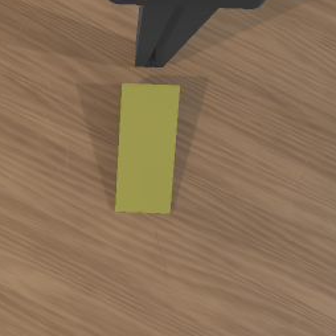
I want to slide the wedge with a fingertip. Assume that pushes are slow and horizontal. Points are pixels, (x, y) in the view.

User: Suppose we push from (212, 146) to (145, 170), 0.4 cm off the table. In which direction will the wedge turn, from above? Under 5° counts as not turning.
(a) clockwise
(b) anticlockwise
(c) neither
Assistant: a
